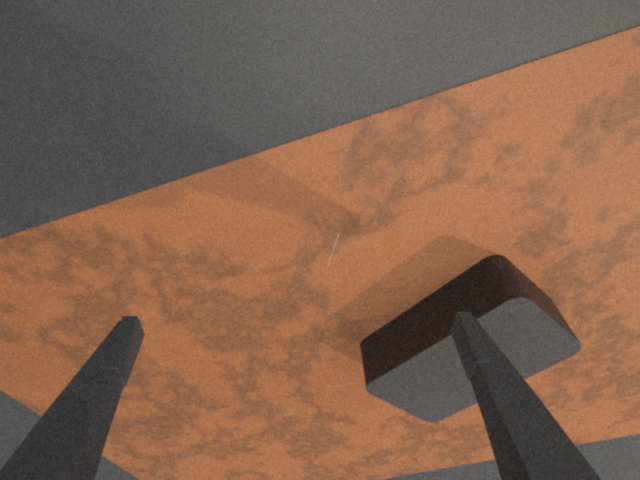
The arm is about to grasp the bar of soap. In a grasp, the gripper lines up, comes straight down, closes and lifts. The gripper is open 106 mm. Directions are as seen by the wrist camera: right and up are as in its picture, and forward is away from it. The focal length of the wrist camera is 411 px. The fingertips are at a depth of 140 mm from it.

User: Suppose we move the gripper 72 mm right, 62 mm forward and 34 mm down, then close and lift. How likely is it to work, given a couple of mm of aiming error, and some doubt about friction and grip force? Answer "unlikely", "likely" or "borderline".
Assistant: borderline
